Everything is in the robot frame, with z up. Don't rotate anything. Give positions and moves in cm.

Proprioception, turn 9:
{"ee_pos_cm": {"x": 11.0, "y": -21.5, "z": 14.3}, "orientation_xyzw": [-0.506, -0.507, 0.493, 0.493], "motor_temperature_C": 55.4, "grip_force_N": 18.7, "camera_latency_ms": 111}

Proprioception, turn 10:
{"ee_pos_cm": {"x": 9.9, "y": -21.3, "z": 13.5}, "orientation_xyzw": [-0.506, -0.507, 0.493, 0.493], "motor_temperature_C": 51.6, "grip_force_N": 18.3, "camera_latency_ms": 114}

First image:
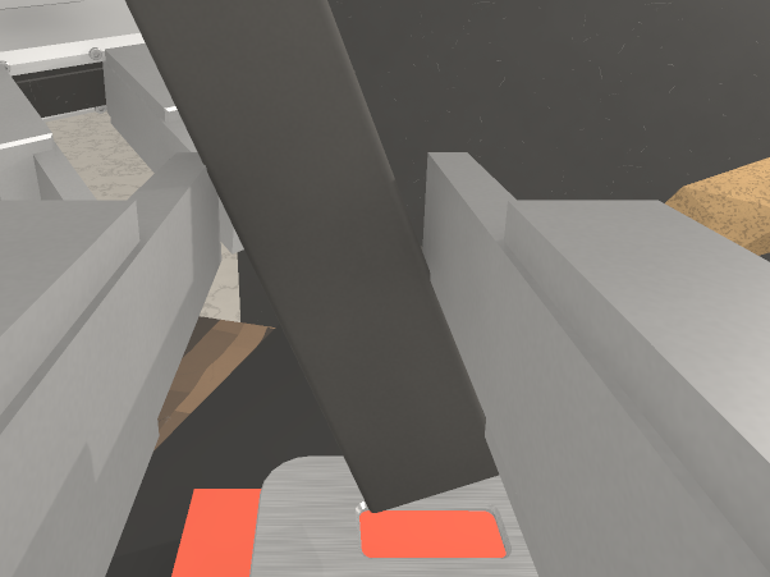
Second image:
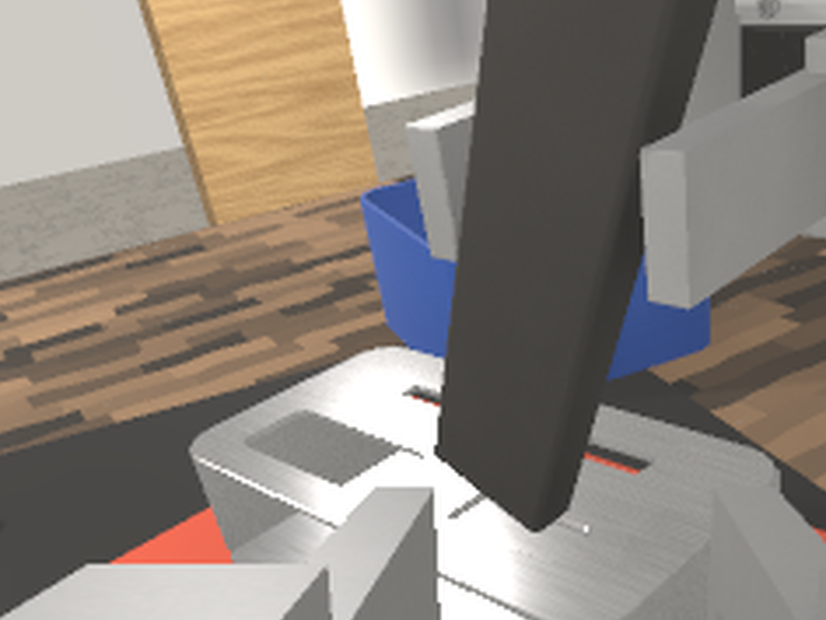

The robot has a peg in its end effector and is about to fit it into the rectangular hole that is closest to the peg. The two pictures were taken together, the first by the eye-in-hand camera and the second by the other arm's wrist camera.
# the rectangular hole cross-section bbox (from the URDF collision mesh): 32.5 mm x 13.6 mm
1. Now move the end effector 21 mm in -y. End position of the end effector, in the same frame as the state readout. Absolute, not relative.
{"x": 9.9, "y": -23.4, "z": 13.5}
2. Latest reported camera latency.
114 ms
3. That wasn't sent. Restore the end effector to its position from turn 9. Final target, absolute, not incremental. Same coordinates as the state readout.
{"x": 11.0, "y": -21.5, "z": 14.3}
